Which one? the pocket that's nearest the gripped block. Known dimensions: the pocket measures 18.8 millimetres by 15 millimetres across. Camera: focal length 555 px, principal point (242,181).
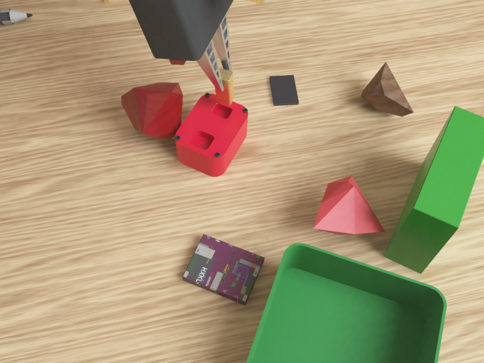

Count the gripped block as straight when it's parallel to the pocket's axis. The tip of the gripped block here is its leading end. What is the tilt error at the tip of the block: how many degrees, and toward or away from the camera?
4.4° away from the camera

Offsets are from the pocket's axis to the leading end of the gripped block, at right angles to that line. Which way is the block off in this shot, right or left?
It's off to the right.

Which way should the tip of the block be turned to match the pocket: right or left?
Left

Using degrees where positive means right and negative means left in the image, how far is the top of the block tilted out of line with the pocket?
-2.9°

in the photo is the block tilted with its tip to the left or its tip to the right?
right

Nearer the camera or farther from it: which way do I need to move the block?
Nearer the camera.

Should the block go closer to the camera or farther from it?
Closer
